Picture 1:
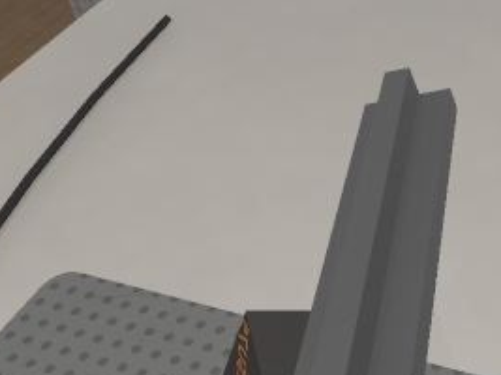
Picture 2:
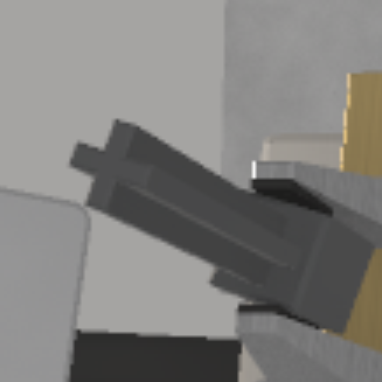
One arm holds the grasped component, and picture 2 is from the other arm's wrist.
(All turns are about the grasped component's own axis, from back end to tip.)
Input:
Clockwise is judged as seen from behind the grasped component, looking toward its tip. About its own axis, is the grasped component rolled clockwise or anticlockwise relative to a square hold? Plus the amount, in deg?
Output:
anticlockwise, 16°
